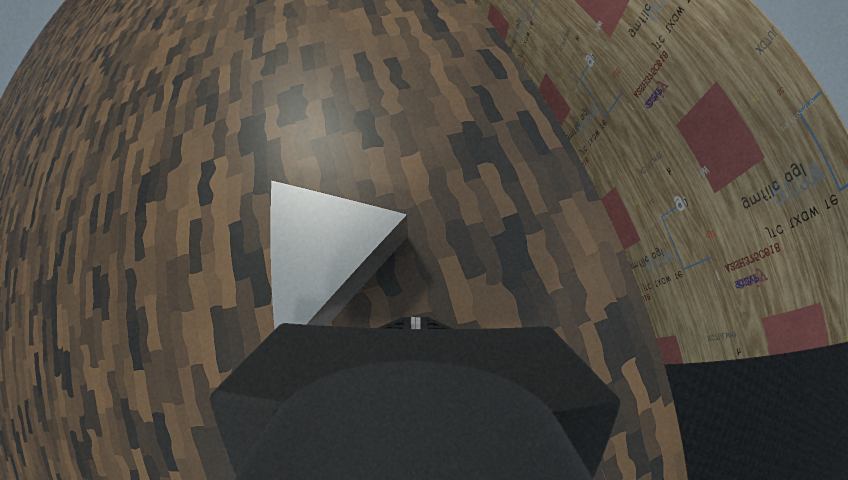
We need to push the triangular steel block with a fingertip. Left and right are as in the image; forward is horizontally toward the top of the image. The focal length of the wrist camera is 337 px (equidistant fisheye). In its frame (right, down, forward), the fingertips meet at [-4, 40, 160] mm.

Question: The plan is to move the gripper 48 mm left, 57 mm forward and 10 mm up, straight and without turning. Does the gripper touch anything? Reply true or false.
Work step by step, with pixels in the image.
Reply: Path of the gripper's tip: [415, 321] to [324, 205]
Height above the table: 15 mm to 26 mm
After 30 mm, a finger hits the triangular steel block at [352, 270].
Answer: true

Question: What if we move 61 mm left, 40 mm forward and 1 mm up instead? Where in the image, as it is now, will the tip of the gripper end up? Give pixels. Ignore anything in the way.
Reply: [301, 241]
